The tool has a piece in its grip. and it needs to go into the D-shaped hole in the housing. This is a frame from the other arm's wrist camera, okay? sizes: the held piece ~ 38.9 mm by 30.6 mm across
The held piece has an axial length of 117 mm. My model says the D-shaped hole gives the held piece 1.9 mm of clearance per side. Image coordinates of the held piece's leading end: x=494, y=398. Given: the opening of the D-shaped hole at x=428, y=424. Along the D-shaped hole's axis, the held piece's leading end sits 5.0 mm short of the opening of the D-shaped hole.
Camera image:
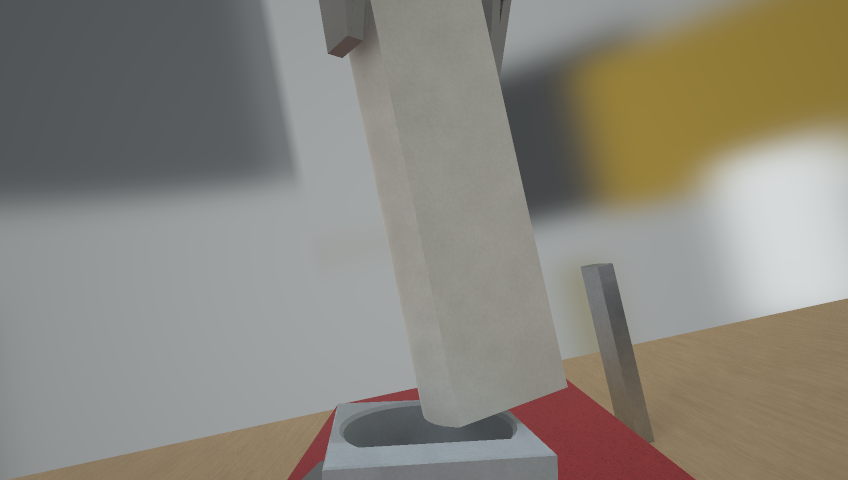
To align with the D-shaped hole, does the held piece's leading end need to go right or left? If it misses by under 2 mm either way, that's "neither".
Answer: Left
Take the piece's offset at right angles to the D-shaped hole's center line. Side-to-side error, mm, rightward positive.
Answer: 17 mm
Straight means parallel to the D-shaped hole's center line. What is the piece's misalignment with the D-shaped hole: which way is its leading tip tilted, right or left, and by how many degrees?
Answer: Right, 11 degrees
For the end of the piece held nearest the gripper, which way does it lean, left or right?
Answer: left
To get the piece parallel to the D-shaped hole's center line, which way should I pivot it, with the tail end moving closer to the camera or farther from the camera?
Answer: Farther
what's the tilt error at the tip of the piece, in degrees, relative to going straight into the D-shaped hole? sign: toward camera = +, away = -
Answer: -2°
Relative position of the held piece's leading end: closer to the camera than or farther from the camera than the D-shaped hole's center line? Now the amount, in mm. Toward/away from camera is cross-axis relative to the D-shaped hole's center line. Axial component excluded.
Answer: Farther, 6 mm
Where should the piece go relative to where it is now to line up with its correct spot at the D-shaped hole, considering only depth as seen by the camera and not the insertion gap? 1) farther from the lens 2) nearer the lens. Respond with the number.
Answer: 2
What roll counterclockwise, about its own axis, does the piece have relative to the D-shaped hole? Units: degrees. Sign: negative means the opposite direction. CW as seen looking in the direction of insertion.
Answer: 15
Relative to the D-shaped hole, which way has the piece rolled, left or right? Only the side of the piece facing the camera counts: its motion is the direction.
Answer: Right
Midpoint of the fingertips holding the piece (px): x=420, y=71
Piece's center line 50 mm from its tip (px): x=454, y=215
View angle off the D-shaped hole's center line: 73°
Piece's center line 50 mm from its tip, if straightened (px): x=490, y=212
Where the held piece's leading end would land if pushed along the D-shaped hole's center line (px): x=494, y=417
